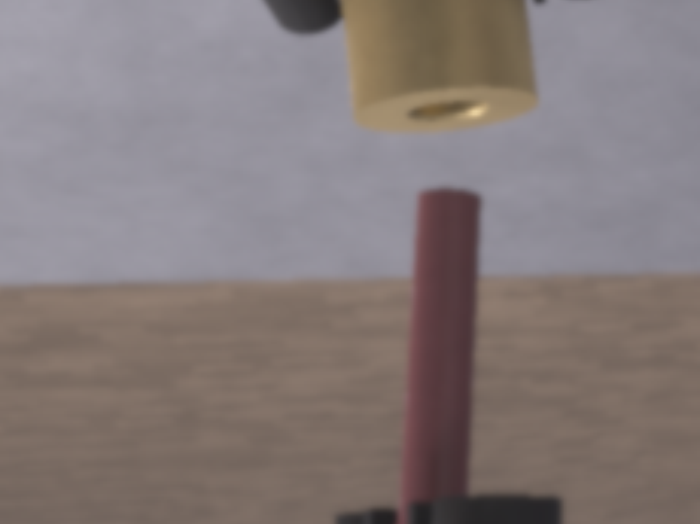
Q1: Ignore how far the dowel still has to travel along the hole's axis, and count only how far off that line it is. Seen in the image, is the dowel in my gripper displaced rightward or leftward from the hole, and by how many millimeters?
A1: Leftward, 1 mm
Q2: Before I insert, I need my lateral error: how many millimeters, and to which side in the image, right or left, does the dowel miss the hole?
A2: 1 mm, left
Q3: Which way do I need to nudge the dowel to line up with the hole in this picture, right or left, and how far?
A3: Right, 1 mm
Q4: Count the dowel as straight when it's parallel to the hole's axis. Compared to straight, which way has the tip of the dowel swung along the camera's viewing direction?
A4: Away from the camera
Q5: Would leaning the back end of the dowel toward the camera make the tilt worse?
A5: Yes
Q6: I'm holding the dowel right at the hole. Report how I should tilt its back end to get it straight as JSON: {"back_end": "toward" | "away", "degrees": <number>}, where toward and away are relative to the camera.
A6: {"back_end": "away", "degrees": 6}
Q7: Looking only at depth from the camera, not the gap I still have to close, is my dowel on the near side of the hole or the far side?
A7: It's on the near side.
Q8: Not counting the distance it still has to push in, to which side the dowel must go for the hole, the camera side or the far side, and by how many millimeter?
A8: To the far side, 10 mm.
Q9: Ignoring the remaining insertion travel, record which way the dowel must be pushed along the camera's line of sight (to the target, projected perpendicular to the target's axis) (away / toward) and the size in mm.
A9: Away, 10 mm
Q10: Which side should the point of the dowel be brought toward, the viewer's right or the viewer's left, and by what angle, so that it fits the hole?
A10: The viewer's left, 9°
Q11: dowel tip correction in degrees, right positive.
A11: -9
